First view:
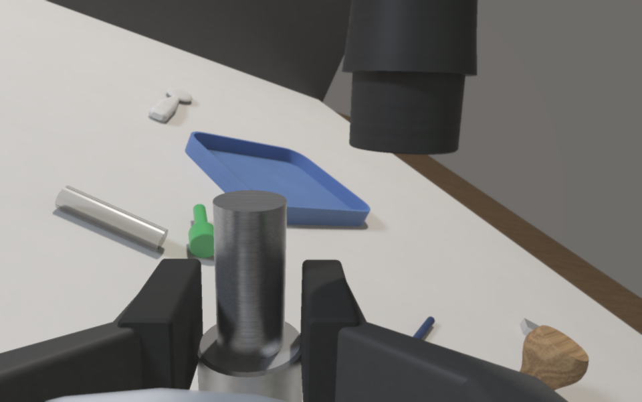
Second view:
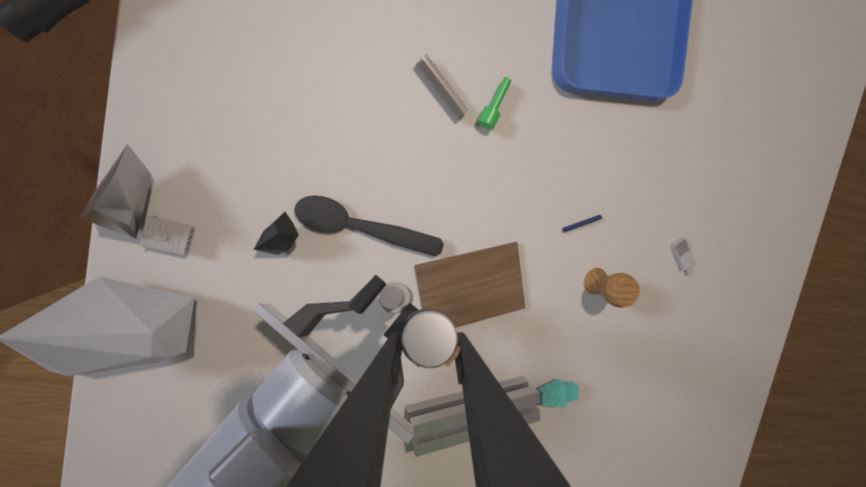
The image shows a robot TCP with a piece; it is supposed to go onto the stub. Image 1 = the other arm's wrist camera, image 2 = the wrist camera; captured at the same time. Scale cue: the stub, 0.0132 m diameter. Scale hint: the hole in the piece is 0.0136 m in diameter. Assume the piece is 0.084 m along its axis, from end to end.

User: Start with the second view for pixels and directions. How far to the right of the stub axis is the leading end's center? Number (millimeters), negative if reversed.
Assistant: 18.8
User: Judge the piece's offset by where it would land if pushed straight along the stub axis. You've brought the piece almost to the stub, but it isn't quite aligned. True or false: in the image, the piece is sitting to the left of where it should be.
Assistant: False
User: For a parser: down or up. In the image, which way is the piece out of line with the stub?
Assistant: down
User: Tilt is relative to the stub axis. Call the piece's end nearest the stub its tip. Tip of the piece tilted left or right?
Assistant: Left
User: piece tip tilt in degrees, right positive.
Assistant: -3
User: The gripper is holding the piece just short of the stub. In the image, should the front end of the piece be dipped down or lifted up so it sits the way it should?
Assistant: up
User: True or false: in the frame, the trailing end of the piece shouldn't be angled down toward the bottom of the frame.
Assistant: False
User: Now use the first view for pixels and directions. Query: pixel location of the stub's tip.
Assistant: (250, 200)
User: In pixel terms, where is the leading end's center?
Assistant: (402, 147)
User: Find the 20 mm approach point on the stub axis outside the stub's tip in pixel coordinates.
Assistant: (249, 86)
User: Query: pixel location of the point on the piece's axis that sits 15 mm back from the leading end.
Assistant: (409, 56)
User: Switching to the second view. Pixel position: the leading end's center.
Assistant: (422, 331)
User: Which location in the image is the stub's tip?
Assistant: (390, 297)
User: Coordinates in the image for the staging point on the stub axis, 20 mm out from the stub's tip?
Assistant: (386, 297)
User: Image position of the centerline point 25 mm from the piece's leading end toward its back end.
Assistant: (423, 333)
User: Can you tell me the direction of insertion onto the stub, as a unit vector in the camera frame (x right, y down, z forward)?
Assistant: [-0.02, 0.15, 0.99]
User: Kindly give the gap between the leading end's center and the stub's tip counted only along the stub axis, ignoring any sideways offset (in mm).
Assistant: 10.8
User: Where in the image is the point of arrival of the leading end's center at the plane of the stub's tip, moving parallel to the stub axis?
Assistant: (422, 330)
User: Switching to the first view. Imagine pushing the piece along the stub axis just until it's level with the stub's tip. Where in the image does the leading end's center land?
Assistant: (397, 207)
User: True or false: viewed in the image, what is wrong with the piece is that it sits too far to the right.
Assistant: True
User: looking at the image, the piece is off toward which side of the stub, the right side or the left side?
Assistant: the right side
